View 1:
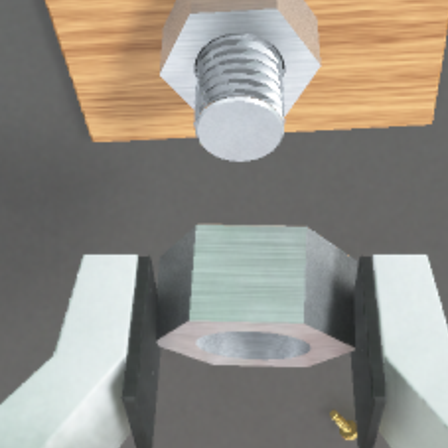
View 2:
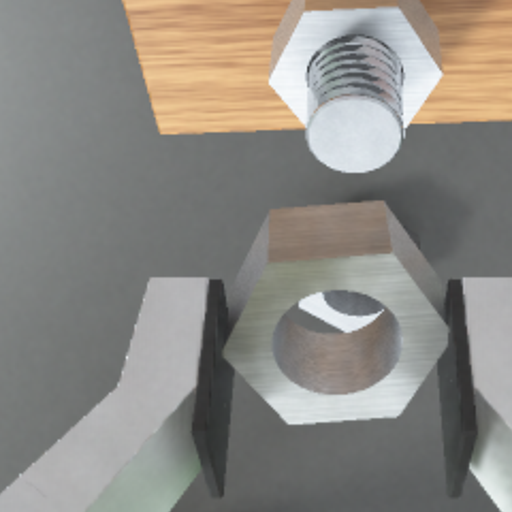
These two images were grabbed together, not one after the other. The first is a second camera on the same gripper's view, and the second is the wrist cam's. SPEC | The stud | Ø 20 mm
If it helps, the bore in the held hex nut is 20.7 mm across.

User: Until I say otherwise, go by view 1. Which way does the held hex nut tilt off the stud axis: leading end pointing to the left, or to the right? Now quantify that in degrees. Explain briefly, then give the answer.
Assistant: Leading end at (257, 257)
10 mm back along its center line: (255, 309)
If it were straight, that would be at (258, 303)
The difference has a component of 3.0 px to the left
At about 5.53 px/mm, that's 3.0 / 5.53 = 0.5 mm
Its tail end leans asin(0.5 / 10) = 3° that way, so its leading end points to the right
So: 3° right

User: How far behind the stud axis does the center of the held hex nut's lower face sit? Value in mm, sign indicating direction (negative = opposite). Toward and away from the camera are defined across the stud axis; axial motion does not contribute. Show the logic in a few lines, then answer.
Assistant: View 1: leading end at (257, 257), stud at (239, 132)
View 2: leading end at (333, 286), stud at (354, 137)
Let g be the gap along the axis, d the offset away from view 1's camera, and s the offset to the right in view 1
s ≈ 3.5 mm
In view 1 it looks 22.9 mm out along the axis: 0.71 g + 0.7 d - 0.01 s = 22.9
In view 2 it looks 25.3 mm out along the axis: 0.63 g - 0.78 d - 0.01 s = 25.3
Solving: g = 35.8 mm, d = -3.6 mm
So: -3.6

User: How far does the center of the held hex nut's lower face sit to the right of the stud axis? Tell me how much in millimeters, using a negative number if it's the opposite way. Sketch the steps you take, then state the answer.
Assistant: Leading end at (257, 257), stud at (239, 132)
Gap along the axis ≈ 35.8 mm
Pushed straight on, it lands at (255, 119)
Its miss has a component of 16.4 px to the right
Scale that way ≈ 4.7 px/mm
Offset = 16.4 / 4.7 = 3.5 mm
So: 3.5

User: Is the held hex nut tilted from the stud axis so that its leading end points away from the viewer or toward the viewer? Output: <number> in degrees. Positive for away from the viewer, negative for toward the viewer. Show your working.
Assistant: Leading end at (257, 257)
10 mm back along its center line: (255, 309)
If it were straight, that would be at (258, 303)
The difference has a component of 7.9 px away from the viewer
At about 2.96 px/mm, that's 7.9 / 2.96 = 2.7 mm
Its tail end leans asin(2.7 / 10) = 16° that way, so its leading end points toward the viewer
So: -16
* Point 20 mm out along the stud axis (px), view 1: (239, 204)
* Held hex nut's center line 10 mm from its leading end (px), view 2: (335, 319)
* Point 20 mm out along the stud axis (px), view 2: (354, 207)
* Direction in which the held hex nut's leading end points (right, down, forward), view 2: [-0.04, -0.58, 0.82]
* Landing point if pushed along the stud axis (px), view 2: (336, 151)
